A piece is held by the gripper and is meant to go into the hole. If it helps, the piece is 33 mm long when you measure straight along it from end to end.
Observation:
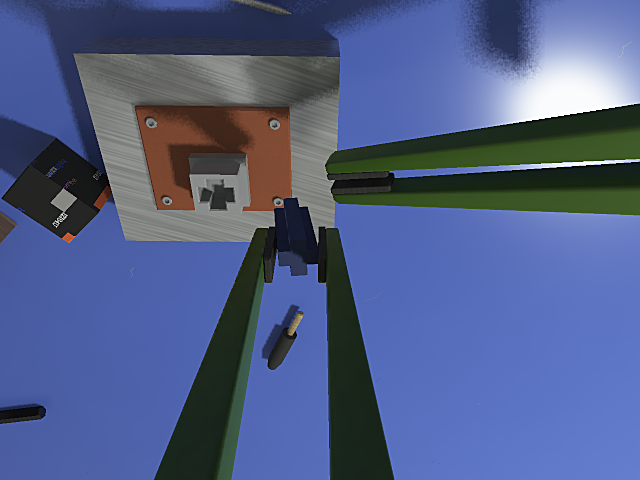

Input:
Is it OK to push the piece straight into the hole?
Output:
Not yet. Tilt the piece's back end 4.1° to the left and 11.8° away from the viewer, pivoting on its tip. Move the piece 27.6 mm to the left and 10.3 mm away from the viewer. Then slide it straight in.
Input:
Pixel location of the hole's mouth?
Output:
(216, 195)
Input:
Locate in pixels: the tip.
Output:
(291, 213)
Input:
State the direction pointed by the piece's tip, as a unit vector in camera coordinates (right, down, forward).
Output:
[-0.12, -0.43, 0.89]
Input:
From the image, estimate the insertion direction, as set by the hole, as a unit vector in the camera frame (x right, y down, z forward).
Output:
[0.00, -0.59, 0.81]
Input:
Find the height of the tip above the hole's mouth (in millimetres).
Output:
16.9
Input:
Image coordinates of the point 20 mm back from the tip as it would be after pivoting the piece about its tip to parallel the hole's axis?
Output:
(287, 248)
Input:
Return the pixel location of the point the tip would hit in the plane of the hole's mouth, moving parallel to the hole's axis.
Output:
(293, 188)
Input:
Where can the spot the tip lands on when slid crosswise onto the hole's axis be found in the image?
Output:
(207, 220)
